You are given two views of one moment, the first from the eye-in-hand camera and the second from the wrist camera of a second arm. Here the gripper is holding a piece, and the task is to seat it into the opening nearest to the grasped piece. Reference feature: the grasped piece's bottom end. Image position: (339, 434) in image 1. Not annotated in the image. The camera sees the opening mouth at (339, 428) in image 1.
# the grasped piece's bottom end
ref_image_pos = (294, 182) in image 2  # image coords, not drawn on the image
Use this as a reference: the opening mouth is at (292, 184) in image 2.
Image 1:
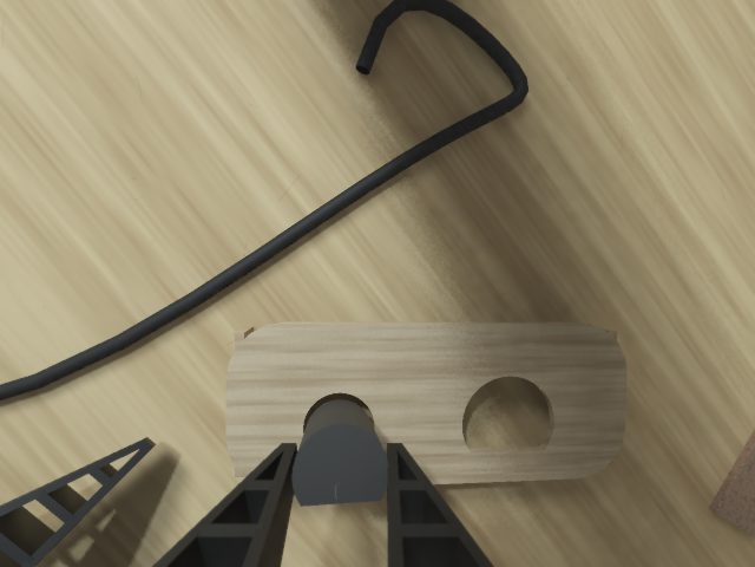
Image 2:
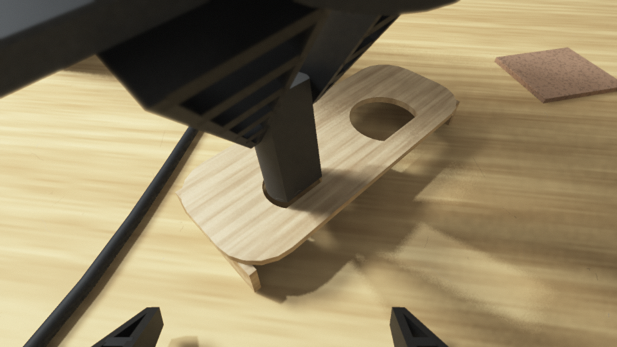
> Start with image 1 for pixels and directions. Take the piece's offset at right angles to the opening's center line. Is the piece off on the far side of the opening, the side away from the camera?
Yes
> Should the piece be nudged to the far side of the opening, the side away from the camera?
No
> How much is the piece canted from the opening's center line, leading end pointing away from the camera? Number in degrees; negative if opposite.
11
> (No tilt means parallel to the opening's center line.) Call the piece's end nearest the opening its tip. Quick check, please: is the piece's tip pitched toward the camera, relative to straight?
No
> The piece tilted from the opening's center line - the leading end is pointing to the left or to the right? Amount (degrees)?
Left, 1 degree
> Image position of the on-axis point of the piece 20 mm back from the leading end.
(340, 450)
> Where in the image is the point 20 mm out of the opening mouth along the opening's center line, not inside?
(338, 456)
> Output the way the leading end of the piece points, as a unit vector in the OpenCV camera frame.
[-0.12, 0.15, 0.98]
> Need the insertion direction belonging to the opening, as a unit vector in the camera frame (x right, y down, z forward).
[-0.10, -0.03, 0.99]
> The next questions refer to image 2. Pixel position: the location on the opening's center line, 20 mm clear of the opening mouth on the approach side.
(289, 147)
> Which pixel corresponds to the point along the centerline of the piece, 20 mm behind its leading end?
(285, 139)
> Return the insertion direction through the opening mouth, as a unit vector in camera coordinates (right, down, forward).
[0.01, 0.67, 0.75]
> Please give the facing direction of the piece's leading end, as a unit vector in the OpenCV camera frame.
[0.12, 0.76, 0.64]
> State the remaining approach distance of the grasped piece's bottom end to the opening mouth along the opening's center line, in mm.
2 mm
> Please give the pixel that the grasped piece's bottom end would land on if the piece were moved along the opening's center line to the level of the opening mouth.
(294, 185)
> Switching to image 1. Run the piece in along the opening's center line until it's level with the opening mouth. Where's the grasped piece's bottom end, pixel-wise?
(339, 431)
